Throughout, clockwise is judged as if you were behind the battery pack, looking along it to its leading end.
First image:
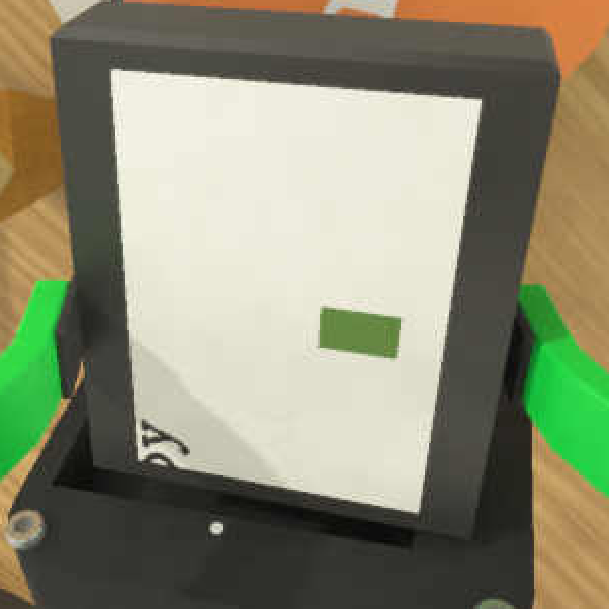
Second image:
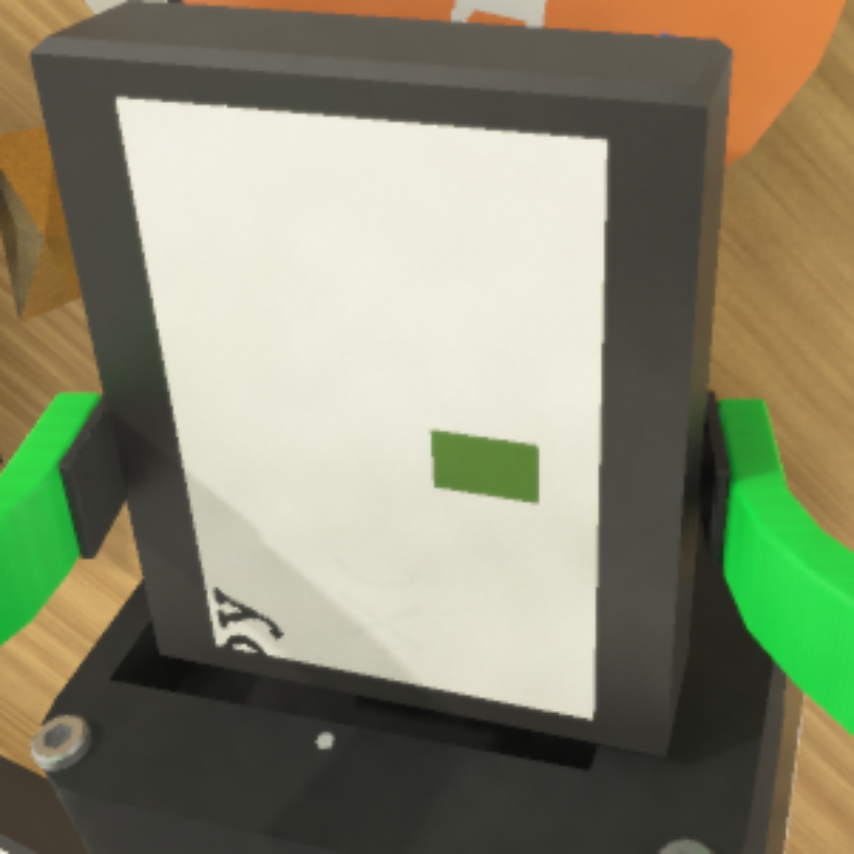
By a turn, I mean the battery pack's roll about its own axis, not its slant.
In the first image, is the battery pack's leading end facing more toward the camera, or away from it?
away
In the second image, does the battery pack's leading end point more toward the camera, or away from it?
away
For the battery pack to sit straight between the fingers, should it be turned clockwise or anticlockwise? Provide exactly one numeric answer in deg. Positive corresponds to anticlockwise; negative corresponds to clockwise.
14
